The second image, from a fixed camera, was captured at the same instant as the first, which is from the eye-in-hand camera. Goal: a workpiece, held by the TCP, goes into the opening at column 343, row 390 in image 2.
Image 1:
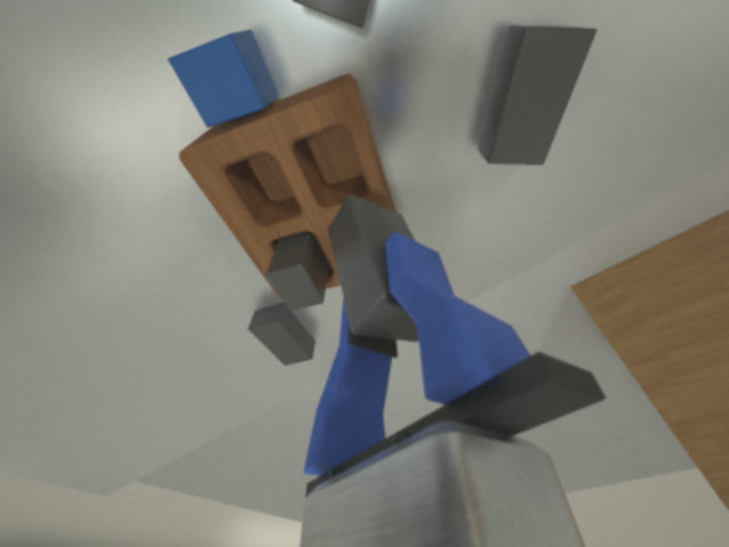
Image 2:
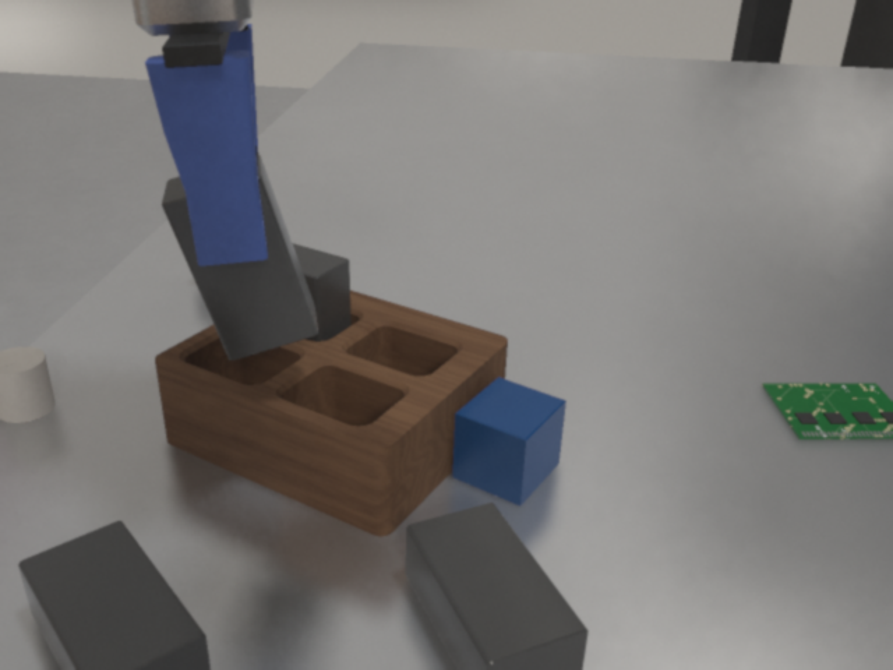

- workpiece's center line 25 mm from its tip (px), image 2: (251, 277)
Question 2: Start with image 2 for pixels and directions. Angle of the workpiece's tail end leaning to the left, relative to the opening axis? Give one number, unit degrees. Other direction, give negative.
15.0
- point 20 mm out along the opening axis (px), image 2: (341, 346)
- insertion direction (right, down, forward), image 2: [-0.03, 0.88, 0.48]
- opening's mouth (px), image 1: (331, 172)
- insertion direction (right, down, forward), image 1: [0.01, -0.65, 0.76]
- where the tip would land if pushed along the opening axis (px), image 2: (277, 388)
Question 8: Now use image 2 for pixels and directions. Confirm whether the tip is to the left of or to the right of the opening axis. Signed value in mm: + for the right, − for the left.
-25.7
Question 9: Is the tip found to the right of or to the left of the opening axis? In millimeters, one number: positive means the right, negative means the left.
-25.7
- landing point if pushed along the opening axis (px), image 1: (365, 200)
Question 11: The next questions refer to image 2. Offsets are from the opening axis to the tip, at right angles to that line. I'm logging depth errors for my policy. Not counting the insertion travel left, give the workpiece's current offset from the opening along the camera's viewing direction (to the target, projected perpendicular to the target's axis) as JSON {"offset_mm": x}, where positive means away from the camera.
{"offset_mm": 4.4}
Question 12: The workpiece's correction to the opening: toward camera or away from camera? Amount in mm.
Toward camera, 4.4 mm.
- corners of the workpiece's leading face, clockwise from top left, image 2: (232, 330), (313, 306), (317, 335), (231, 361)
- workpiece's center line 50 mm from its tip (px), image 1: (391, 293)
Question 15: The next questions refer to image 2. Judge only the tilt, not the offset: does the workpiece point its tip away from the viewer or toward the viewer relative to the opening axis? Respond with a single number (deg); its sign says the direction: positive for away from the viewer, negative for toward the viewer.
1.8
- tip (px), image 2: (273, 332)
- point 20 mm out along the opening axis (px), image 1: (327, 187)
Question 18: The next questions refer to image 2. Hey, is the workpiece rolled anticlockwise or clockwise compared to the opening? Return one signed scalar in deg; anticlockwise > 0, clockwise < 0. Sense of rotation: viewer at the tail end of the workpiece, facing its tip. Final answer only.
41.5
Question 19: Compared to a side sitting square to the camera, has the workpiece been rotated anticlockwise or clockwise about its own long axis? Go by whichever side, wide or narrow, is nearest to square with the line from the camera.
clockwise
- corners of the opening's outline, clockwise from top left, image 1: (287, 144), (344, 124), (370, 196), (319, 212)
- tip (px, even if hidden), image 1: (365, 222)
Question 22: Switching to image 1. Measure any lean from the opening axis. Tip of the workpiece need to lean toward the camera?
No
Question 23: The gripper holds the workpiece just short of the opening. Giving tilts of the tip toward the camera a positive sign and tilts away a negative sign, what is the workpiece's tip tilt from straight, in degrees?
+4.3°
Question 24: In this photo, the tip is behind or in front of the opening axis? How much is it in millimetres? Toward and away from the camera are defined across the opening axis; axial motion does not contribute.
behind, 14.2 mm
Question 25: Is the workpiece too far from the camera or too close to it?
Too far from the camera, by 14.2 mm.
